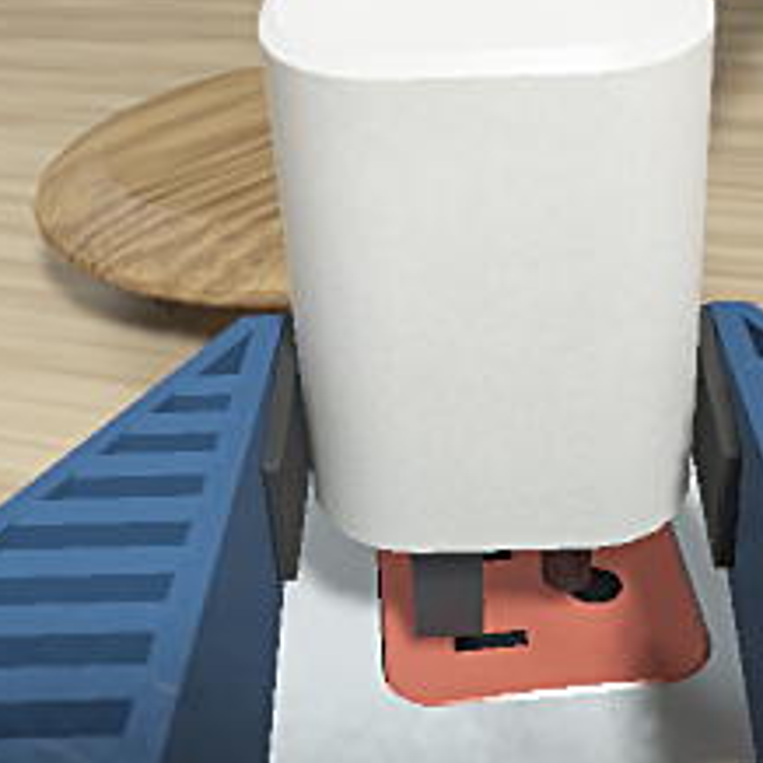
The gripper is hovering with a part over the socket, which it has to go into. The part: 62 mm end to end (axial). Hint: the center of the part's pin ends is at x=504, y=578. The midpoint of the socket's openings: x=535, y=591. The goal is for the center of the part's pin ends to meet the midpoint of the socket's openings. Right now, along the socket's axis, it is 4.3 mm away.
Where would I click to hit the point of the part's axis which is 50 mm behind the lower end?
x=489, y=125
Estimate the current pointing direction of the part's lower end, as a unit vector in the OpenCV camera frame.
[0.04, 0.86, 0.51]
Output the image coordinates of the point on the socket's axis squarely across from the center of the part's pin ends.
x=533, y=556
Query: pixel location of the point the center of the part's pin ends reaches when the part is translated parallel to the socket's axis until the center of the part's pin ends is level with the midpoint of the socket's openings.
x=506, y=614
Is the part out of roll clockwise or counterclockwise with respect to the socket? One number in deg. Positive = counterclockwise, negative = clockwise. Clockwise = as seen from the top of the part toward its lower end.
-5
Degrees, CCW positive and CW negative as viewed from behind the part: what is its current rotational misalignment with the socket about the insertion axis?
-5°
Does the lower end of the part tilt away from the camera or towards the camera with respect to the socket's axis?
Away
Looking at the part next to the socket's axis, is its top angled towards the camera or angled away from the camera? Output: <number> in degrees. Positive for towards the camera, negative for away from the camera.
8
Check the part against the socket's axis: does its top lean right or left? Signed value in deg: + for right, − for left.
1
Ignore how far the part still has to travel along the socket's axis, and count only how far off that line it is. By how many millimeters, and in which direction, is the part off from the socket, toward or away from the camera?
3.2 mm toward the camera
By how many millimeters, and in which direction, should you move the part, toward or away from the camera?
3.2 mm away from the camera
